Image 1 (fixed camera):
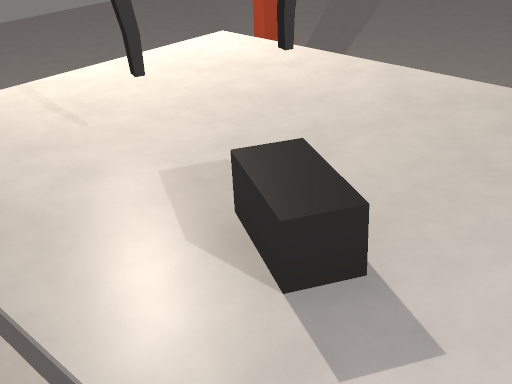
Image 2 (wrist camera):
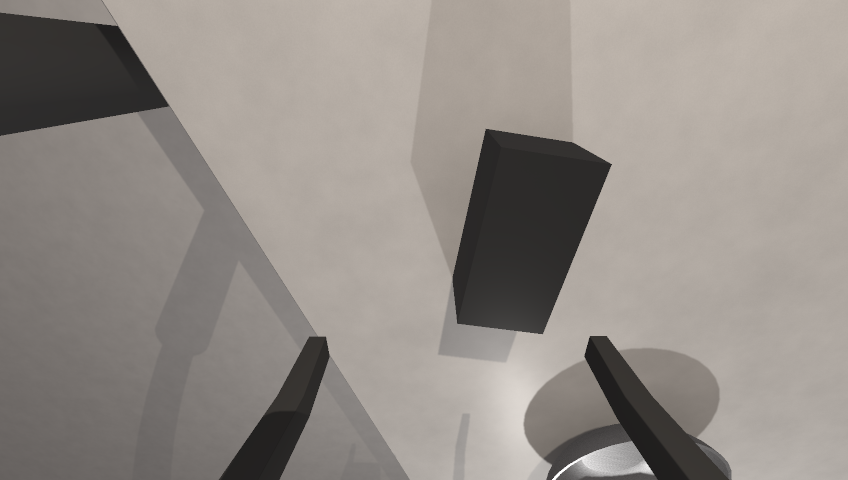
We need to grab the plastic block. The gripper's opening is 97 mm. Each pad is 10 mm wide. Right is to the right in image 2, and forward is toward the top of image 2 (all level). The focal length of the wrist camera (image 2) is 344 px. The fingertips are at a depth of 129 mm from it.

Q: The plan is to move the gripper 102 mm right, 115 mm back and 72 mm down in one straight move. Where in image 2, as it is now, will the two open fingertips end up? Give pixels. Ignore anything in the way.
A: (517, 392) and (654, 393)

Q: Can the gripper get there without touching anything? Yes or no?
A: Yes

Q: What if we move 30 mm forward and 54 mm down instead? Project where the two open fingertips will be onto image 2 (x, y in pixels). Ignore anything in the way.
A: (349, 216) and (553, 215)

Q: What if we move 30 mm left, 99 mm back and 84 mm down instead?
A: (334, 362) and (467, 362)
